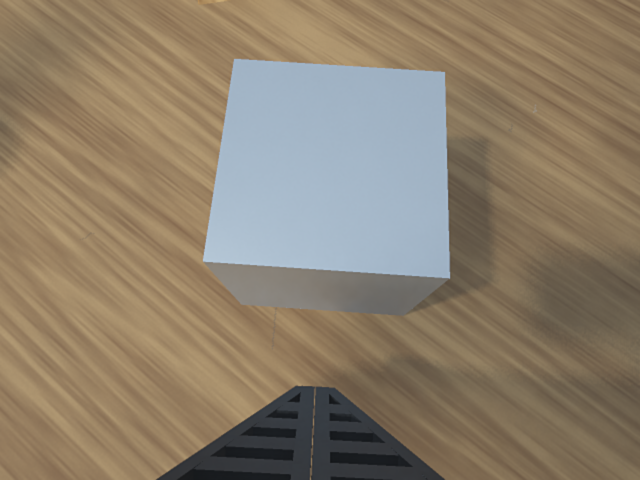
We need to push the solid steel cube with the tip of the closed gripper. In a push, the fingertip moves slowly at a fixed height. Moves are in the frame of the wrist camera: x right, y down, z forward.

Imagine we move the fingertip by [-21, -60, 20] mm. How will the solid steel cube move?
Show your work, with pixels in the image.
The push goes from [313, 417] to [240, 174].
In the image, it goes mostly up.
The center of mass is at [329, 203]. Projected to the push's height, it's at [331, 177].
The push's line passes left of the center of mass.
Pushing up, left of the center of mass, turns it clockwise.
Answer: It slides, and turns clockwise by about 40° (seen from above).

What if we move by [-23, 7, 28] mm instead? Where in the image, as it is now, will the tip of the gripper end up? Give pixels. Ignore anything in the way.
[237, 404]

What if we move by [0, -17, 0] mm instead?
[313, 347]

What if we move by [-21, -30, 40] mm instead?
[251, 276]

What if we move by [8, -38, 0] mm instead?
[346, 255]
